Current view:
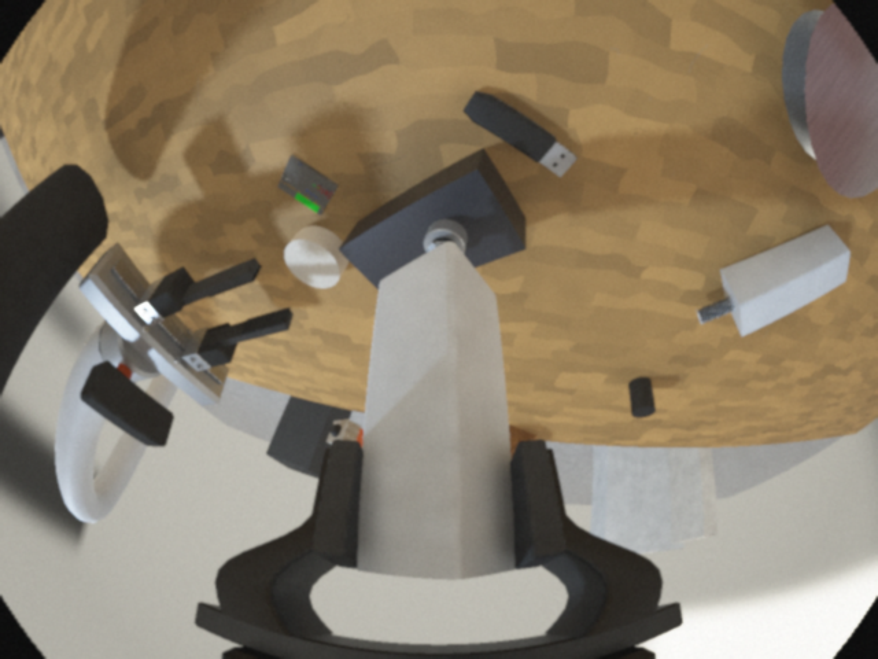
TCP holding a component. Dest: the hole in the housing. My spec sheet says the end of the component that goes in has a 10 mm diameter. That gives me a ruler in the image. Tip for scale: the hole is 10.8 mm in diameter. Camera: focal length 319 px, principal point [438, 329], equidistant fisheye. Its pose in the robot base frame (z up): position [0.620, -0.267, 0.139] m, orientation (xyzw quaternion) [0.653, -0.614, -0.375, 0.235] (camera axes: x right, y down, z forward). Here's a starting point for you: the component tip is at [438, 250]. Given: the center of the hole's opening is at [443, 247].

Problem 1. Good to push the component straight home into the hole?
No. Swing the component's rear end 10.7° to the left and 5.1° further from the camera, pivoting on its tip. Shift the component 1.4 mm to the right. Then slide it straight in.
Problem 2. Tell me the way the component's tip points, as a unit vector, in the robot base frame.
[-0.03, 0.20, -0.98]
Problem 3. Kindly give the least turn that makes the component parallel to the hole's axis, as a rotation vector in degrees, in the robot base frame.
[-12, -2, 0]
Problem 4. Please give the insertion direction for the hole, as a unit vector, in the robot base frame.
[0.00, 0.00, -1.00]
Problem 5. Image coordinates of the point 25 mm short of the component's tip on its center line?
[438, 292]
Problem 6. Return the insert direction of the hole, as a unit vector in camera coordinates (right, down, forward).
[0.20, -0.77, 0.61]
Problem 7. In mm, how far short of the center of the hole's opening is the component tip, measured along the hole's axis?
3.0 mm
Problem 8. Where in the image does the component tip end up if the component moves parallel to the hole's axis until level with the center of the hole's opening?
[440, 246]
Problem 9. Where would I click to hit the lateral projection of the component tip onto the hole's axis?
[442, 251]
